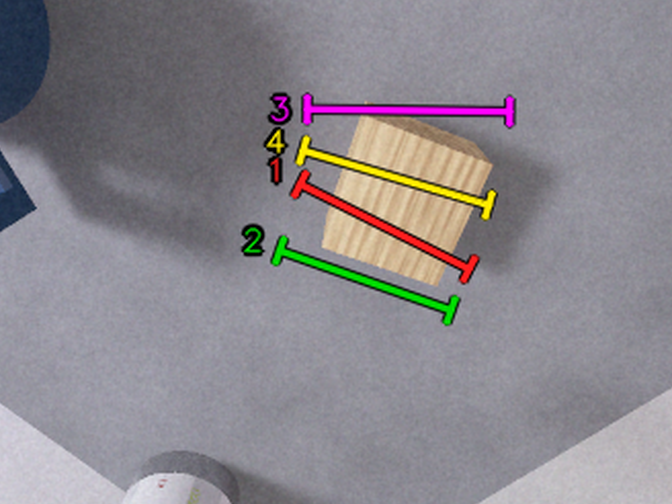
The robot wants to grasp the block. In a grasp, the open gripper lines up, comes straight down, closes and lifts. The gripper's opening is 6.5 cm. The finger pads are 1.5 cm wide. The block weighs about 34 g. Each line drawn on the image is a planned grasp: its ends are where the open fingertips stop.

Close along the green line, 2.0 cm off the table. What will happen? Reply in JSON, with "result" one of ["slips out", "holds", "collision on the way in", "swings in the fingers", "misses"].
{"result": "misses"}
